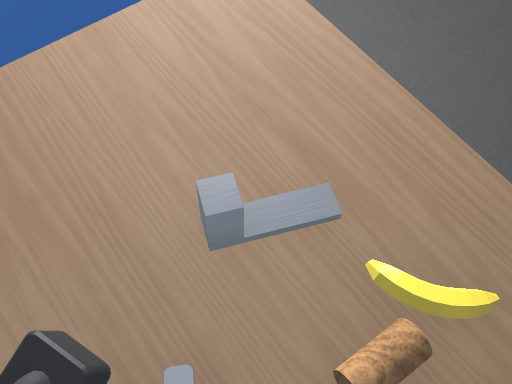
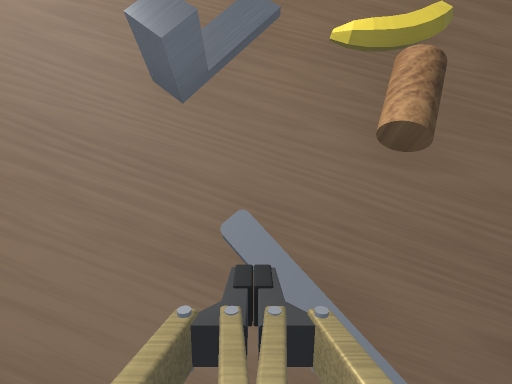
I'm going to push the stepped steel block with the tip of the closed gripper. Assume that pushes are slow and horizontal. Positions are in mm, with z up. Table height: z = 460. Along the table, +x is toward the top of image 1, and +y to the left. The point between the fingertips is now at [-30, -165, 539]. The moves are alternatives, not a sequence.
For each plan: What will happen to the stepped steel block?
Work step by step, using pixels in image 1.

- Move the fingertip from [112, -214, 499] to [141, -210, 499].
Center of mass: [242, 212]
Path: [222, 248] to [219, 218]
Looking along the push, its line passes 21 mm left of the center of mass.
Pushing on the left turns it clockwise.
Answer: It slides, and turns clockwise by about 15° (seen from above).

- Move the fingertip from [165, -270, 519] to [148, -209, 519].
Center of mass: [242, 212]
Path: [288, 182] to [217, 199]
The line of the push goes through the center of mass.
That leaves almost no lever to turn it.
Answer: It slides along with almost no turn.
